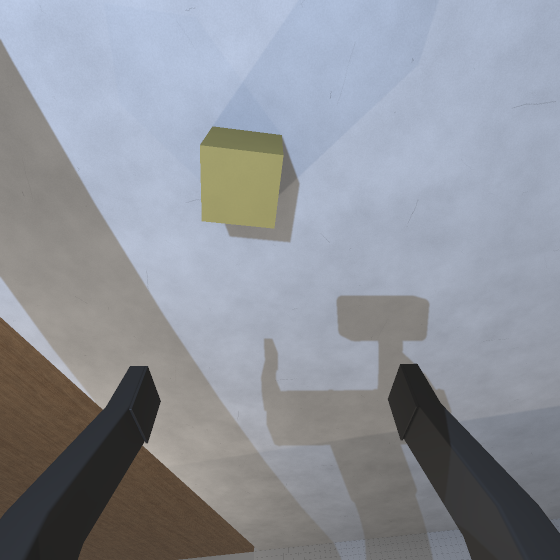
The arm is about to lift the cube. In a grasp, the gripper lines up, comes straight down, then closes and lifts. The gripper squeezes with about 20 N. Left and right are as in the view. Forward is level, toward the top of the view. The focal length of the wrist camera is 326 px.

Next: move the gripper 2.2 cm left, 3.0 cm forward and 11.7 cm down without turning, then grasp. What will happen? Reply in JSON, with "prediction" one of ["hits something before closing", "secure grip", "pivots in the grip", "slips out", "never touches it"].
{"prediction": "secure grip"}

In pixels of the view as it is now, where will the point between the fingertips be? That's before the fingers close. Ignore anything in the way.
(236, 185)
